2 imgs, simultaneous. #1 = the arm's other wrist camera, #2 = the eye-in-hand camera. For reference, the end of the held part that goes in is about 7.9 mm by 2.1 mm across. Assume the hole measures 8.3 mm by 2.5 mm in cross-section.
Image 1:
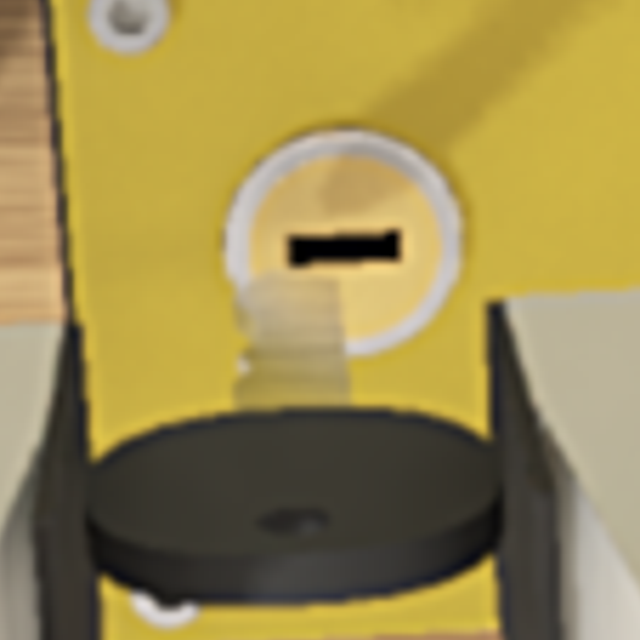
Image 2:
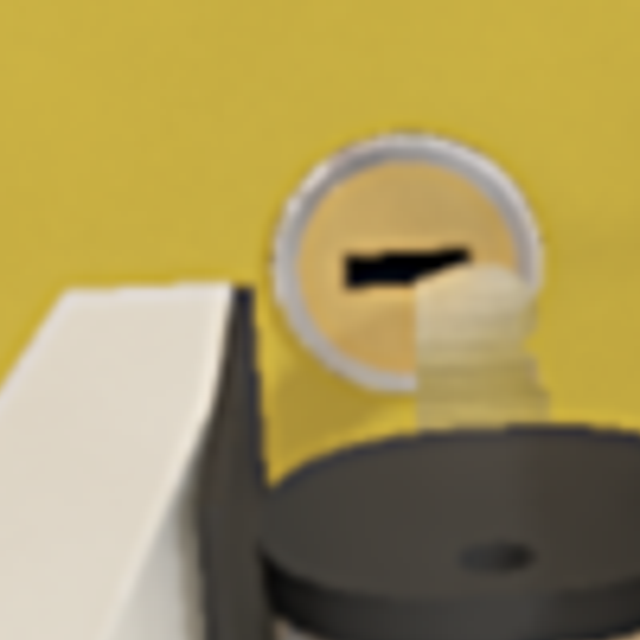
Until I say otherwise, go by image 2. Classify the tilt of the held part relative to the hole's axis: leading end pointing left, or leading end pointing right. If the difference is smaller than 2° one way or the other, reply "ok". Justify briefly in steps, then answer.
Leading end at [480, 281]
50 mm back along its center line: [498, 592]
If it were straight, that would be at [496, 546]
The difference has a component of 2.2 px right
At about 20.6 px/mm, that's 2.2 / 20.6 = 0.1 mm
Its rear end leans asin(0.1 / 50) = 0° that way
=> ok

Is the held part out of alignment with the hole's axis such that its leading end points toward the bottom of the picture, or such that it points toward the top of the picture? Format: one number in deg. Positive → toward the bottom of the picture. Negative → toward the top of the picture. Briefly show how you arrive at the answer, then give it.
Leading end at [480, 281]
50 mm back along its center line: [498, 592]
If it were straight, that would be at [496, 546]
The difference has a component of 47.0 px toward the bottom of the picture
At about 19.63 px/mm, that's 47.0 / 19.63 = 2.4 mm
Its rear end leans asin(2.4 / 50) = 3° that way, so its leading end points toward the top of the picture
=> -3

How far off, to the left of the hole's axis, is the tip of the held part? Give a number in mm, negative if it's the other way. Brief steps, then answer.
Leading end at [480, 281], hole at [407, 268]
Gap along the axis ≈ 5.6 mm
Pushed straight in, it lands at [479, 258]
Its miss has a component of 72.1 px right
Scale that way ≈ 15.7 px/mm
Offset = 72.1 / 15.7 = 4.6 mm
=> -4.6
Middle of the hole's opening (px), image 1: [344, 248]
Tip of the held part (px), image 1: [281, 283]
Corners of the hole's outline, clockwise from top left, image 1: [285, 235], [401, 228], [402, 261], [287, 268]
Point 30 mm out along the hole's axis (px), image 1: [362, 406]
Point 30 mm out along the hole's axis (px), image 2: [404, 405]
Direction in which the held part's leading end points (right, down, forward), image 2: [-0.01, -0.24, 0.97]
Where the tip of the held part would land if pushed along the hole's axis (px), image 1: [280, 257]

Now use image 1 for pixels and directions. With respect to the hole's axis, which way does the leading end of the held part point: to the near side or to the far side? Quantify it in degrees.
Far side, 3°

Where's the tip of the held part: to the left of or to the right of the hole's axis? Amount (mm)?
Left, 4.6 mm
